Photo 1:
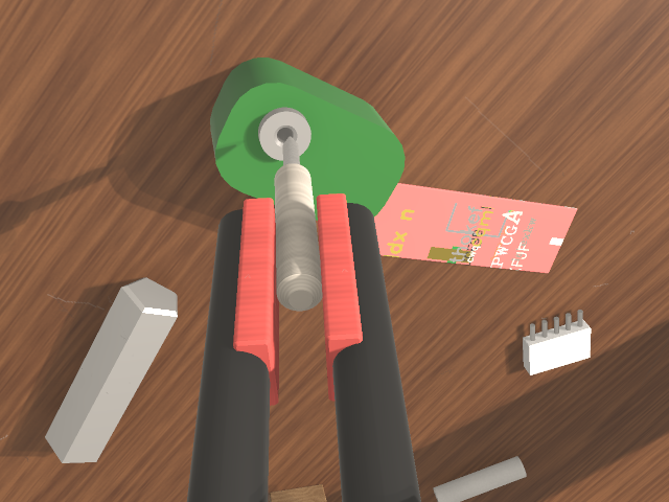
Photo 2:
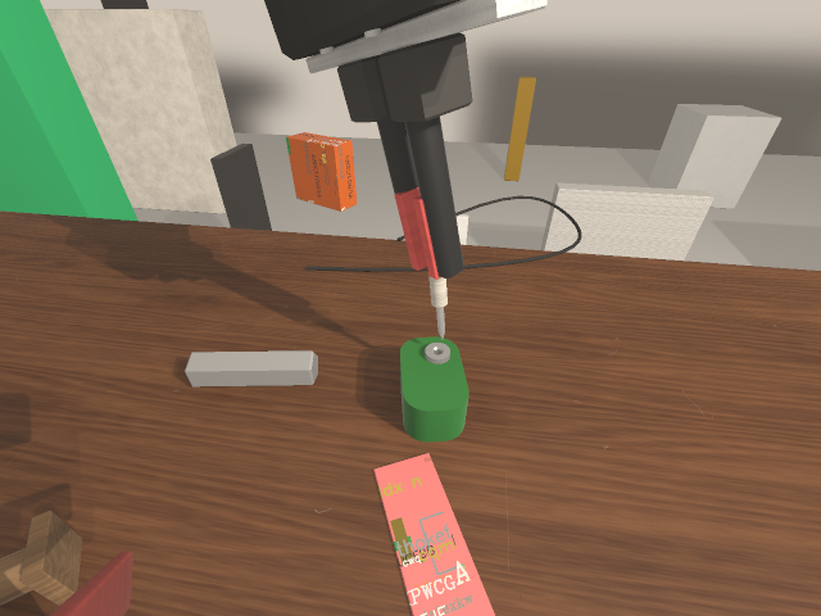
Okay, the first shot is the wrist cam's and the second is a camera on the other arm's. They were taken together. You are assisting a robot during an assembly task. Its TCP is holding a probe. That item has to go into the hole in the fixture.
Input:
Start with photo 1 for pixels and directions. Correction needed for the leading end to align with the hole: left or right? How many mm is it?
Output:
Left, 0.9 mm

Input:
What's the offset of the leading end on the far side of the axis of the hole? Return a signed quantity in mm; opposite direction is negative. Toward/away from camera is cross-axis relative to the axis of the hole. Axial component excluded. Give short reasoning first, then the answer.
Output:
Photo 1: leading end at (289, 137), hole at (285, 136)
Photo 2: leading end at (442, 339), hole at (437, 350)
Let g be the gap along the axis, d the offset away from photo 1's camera, and s the offset to the right in photo 1
s ≈ 0.9 mm
In photo 1 it looks 0.6 mm out along the axis: 0.39 g + 0.92 d - 0.01 s = 0.6
In photo 2 it looks 6.2 mm out along the axis: 0.74 g - 0.57 d - 0.37 s = 6.2
Solving: g = 7.0 mm, d = -2.3 mm
So: -2.3

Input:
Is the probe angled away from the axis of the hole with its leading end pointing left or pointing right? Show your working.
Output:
Leading end at (289, 137)
50 mm back along its center line: (297, 246)
If it were straight, that would be at (330, 233)
The difference has a component of 35.9 px left
At about 5.2 px/mm, that's 35.9 / 5.2 = 6.9 mm
Its back end leans asin(6.9 / 50) = 8° that way, so its leading end points right
So: Right

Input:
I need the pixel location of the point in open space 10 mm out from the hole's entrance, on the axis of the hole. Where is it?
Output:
(291, 151)

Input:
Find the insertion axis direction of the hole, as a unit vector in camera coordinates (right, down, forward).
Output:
[-0.21, -0.51, 0.84]

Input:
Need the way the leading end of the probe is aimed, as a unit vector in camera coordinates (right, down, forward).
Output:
[-0.08, -0.56, 0.83]

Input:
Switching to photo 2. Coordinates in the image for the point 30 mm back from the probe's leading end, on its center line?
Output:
(438, 290)

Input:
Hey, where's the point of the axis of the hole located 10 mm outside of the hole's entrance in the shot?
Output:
(438, 336)

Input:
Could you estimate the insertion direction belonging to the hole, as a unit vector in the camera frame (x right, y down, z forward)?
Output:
[0.00, 0.80, 0.59]

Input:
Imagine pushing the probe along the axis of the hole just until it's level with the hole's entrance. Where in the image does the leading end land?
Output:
(441, 349)

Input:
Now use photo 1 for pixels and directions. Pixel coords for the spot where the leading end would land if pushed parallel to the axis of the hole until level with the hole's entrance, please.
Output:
(285, 127)

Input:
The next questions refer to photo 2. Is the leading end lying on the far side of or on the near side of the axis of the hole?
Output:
Far side
